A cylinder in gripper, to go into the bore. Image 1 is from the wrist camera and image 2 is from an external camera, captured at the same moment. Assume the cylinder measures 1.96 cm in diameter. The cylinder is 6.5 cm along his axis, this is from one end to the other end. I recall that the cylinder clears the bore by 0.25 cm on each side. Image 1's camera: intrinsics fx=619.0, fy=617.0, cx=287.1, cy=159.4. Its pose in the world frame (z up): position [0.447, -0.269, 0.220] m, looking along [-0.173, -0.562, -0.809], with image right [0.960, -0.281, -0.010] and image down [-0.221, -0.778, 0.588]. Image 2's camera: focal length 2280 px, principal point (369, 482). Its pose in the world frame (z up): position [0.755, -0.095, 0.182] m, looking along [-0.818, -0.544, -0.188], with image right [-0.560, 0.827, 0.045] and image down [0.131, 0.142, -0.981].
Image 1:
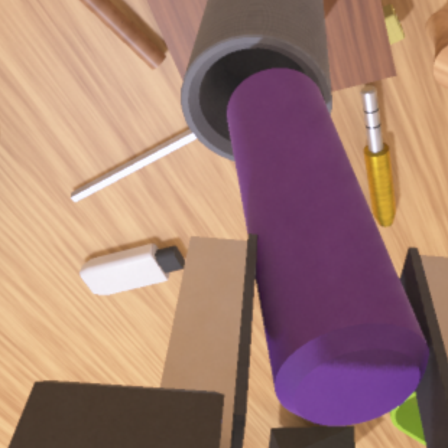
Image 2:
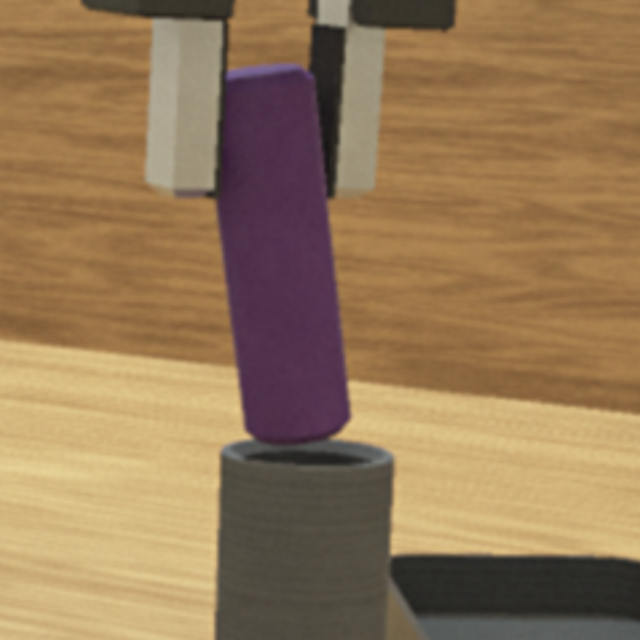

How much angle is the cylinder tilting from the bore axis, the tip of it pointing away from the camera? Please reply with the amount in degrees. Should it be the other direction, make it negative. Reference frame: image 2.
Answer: 6
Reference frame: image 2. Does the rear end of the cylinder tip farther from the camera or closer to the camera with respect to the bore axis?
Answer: closer
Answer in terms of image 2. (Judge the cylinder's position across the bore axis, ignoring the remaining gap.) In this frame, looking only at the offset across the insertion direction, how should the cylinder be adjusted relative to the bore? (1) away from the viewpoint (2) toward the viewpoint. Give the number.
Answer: 1
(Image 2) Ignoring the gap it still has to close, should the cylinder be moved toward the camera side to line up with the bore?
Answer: No
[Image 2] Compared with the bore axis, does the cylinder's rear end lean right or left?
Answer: left
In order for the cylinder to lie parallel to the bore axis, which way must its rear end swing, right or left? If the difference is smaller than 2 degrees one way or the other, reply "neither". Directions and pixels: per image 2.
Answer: right
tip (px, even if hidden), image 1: (274, 106)
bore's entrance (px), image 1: (256, 105)
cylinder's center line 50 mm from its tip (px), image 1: (329, 294)
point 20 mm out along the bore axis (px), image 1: (250, 161)
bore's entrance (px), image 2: (307, 451)
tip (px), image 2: (299, 433)
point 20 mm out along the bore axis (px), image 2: (312, 342)
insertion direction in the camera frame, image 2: [-0.04, 0.98, 0.19]
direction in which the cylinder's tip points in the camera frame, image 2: [0.11, 0.95, 0.29]
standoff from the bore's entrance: 4 mm
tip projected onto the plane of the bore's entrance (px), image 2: (298, 455)
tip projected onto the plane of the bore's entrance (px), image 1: (274, 96)
